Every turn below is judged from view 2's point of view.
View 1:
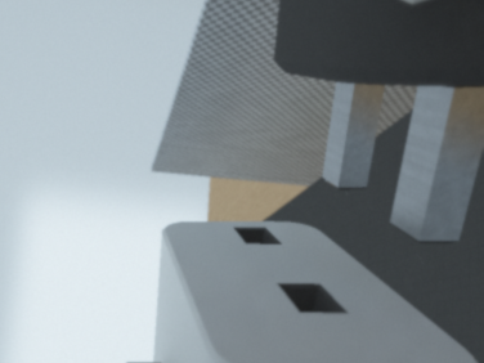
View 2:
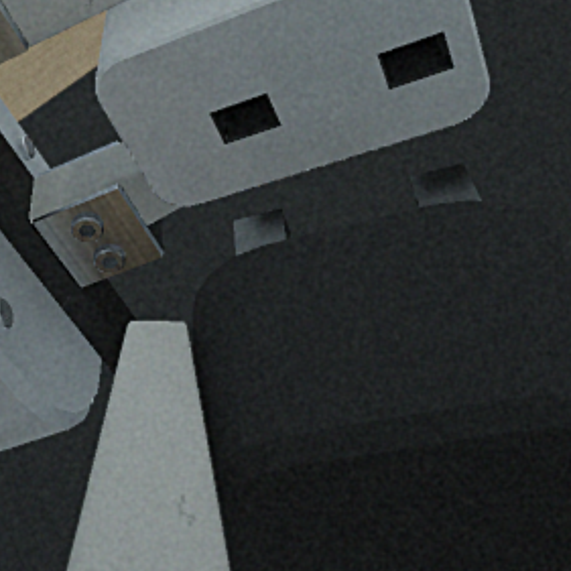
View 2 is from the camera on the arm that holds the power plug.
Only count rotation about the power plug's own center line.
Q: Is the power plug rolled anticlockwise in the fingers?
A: Yes
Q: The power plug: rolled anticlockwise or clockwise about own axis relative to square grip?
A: Anticlockwise
